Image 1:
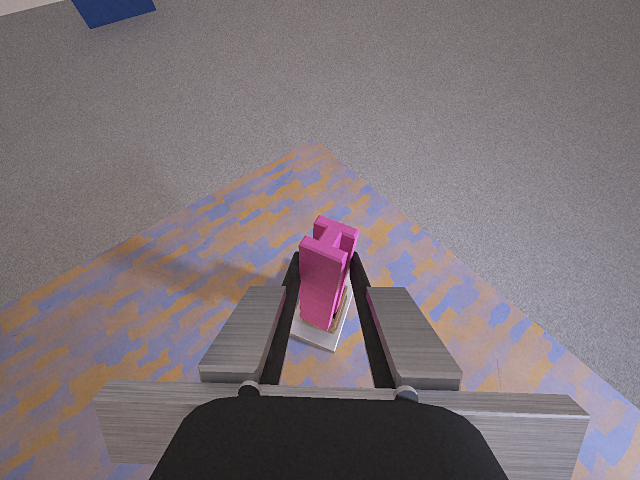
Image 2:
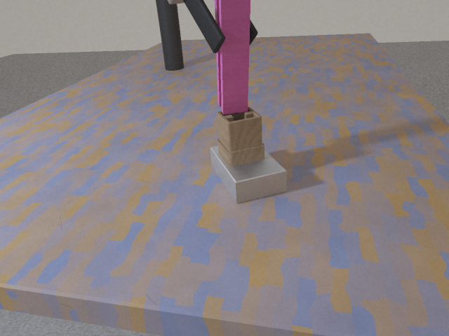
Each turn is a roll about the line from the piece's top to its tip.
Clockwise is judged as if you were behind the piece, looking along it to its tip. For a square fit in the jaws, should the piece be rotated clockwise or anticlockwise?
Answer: anticlockwise
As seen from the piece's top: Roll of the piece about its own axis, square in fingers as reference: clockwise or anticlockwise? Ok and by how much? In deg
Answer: 25° clockwise
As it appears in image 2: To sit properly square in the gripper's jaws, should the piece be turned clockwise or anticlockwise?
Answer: anticlockwise
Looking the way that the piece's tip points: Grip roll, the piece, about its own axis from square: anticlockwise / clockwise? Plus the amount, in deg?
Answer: 25° clockwise
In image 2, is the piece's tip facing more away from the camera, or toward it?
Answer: away
